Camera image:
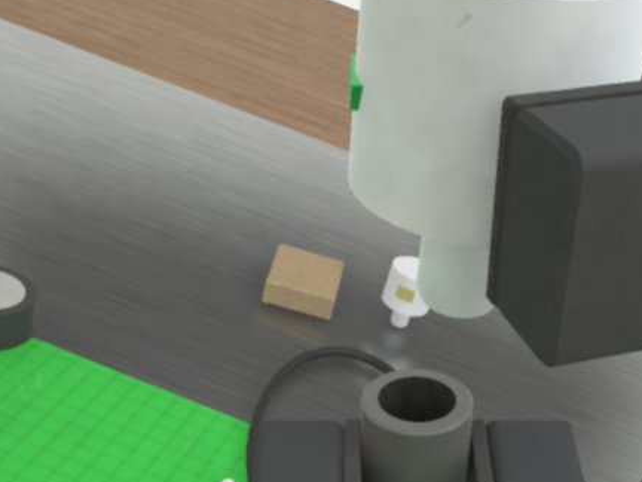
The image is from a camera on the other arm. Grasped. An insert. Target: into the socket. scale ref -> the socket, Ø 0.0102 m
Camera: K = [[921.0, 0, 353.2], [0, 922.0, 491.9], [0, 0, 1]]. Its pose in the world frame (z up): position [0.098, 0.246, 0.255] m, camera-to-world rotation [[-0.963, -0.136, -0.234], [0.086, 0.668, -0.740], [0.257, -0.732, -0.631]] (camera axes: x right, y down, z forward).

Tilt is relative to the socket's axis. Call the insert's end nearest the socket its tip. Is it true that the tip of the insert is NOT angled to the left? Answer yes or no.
no
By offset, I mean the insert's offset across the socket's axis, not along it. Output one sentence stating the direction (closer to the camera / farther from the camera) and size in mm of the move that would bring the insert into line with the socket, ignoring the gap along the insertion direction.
Move it 3.2 mm farther from the camera.
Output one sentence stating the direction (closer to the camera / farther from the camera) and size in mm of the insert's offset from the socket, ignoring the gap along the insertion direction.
The insert is 3.2 mm closer to the camera.
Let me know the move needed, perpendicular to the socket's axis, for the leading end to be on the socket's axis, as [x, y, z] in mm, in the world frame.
[3.3, -3.9, -0.9]
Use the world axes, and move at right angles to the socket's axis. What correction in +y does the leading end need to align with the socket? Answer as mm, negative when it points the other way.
-3.9
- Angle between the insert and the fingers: 86°
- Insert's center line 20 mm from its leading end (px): (486, 123)
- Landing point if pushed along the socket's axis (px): (447, 415)
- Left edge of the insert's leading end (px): (420, 293)
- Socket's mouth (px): (417, 398)
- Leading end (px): (457, 297)
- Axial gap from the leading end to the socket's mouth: 16.7 mm
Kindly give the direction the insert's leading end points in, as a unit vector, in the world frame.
[-0.19, -0.02, -0.98]
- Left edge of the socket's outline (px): (377, 396)
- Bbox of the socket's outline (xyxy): [377, 376, 456, 422]
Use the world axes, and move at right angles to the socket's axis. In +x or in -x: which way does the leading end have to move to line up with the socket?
+x
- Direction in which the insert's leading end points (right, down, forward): [-0.07, 0.73, 0.68]
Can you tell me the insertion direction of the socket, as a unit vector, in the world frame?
[-0.26, 0.02, -0.97]
